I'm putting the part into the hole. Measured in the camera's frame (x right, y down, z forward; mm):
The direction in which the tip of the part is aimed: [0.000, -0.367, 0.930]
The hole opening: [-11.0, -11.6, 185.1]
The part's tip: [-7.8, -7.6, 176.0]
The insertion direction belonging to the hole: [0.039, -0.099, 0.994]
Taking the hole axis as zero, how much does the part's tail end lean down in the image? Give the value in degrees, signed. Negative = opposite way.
15.9

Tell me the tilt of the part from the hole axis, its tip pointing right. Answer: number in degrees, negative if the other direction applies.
-2.1

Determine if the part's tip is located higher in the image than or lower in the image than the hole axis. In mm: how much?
3.1 mm lower

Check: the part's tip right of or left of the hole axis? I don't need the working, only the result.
right
